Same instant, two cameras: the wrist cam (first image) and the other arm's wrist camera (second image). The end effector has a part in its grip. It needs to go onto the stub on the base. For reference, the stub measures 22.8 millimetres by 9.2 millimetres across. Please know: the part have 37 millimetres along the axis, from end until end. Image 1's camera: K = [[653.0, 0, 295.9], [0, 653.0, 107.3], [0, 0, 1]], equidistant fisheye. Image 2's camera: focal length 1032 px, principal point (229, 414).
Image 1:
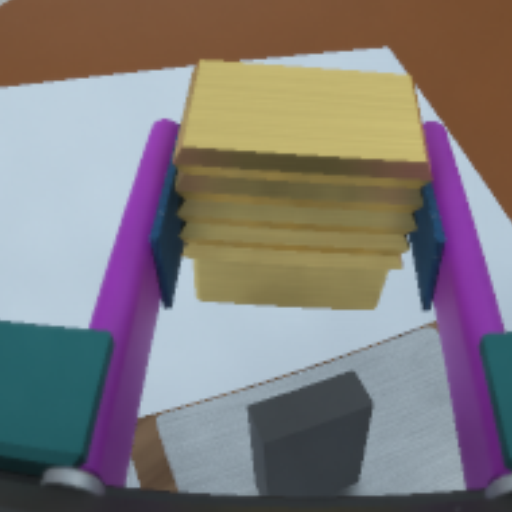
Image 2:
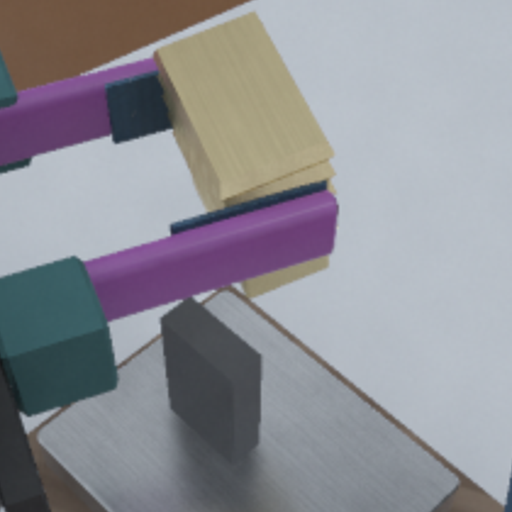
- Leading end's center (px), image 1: (287, 266)
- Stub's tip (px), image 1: (310, 405)
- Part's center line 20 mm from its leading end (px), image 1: (296, 191)
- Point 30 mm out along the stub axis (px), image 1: (314, 307)
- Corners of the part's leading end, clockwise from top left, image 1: (205, 222), (371, 232), (377, 311), (194, 301)
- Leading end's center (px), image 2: (259, 223)
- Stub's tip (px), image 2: (210, 336)
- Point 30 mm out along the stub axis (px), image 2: (206, 244)
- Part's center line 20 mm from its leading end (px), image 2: (249, 158)
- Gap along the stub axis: 26 mm
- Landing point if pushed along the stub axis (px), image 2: (258, 304)
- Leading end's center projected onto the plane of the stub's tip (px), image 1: (288, 353)
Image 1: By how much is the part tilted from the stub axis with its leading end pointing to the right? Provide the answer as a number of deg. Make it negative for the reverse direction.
-4
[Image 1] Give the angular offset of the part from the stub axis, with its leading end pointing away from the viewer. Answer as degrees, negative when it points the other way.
8
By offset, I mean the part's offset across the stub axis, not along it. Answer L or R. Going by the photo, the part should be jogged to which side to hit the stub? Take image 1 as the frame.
R
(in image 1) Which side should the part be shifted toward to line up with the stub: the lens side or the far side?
the lens side
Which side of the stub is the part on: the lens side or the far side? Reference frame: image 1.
the far side
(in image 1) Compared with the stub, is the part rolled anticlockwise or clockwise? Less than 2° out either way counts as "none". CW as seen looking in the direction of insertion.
Clockwise
